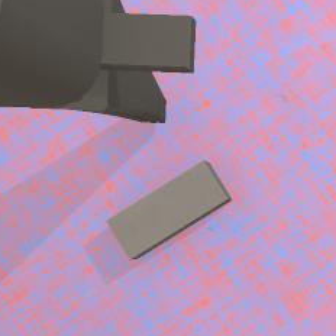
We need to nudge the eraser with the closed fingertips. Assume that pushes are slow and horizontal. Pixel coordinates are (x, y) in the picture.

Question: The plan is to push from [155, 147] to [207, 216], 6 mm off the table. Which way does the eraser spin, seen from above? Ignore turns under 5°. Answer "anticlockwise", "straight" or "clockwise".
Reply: clockwise

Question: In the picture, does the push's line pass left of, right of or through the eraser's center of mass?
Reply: Right of it

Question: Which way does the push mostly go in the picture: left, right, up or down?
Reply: down
